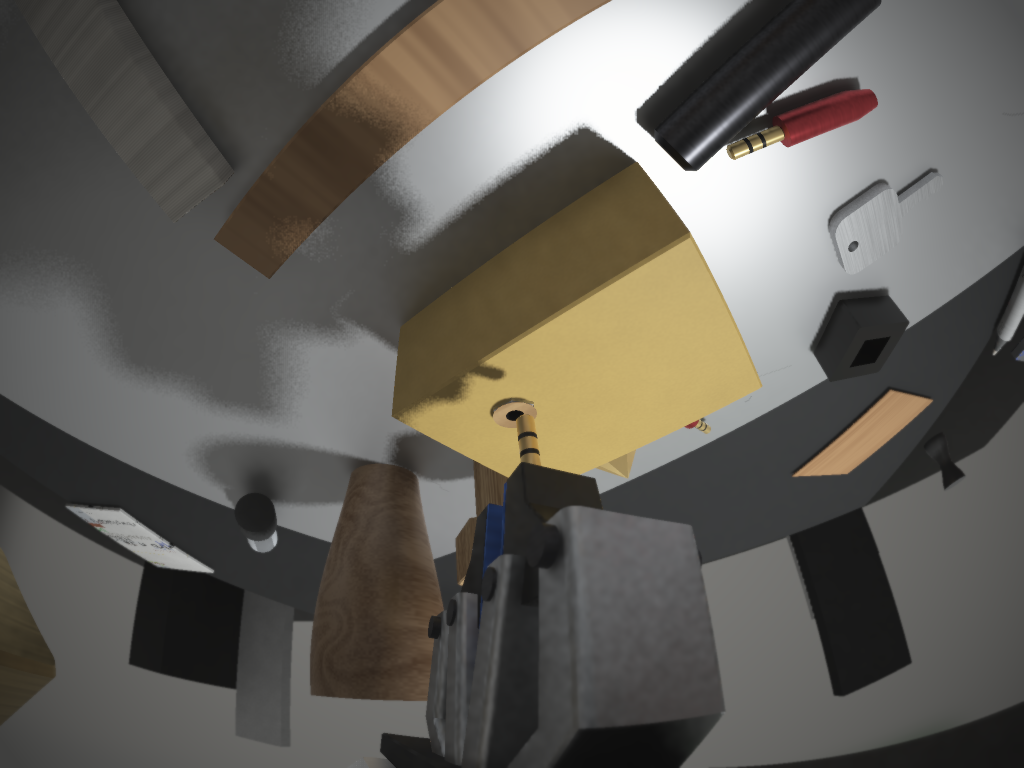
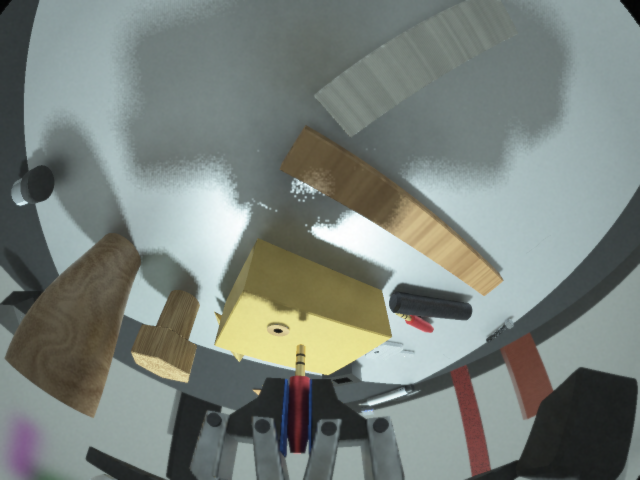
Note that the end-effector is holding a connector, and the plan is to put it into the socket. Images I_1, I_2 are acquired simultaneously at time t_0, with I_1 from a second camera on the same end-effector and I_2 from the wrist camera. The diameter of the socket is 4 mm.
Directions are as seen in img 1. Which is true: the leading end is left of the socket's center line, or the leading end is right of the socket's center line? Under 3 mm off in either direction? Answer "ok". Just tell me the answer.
ok
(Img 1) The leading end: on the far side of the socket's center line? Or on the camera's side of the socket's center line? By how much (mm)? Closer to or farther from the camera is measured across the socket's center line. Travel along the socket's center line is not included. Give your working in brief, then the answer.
Img 1: leading end at (524, 418), socket at (515, 415)
Img 2: leading end at (301, 345), socket at (278, 330)
Let g be the gap along the axis, d the offset away from img 1's camera, and s the offset to the right in img 1
s ≈ 1.9 mm
In img 1 it looks 0.7 mm out along the axis: 0.82 g + 0.58 d - 0.01 s = 0.7
In img 2 it looks 9.4 mm across the axis (right is positive): -0.81 d + 0.59 s = 9.4
Solving: g = 8.1 mm, d = -10.2 mm
Answer: 10.2 mm to the camera's side
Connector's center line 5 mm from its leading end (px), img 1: (527, 440)
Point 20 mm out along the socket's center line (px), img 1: (524, 499)
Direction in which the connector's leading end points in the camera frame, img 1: [-0.09, -0.77, 0.63]
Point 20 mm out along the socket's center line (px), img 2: (273, 375)
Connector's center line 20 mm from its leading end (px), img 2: (299, 394)
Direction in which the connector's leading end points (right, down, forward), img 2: [0.00, -0.66, 0.75]
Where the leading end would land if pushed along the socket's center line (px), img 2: (301, 328)
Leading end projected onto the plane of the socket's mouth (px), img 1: (520, 384)
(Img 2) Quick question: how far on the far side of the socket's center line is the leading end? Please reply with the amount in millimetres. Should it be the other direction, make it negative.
-4.0
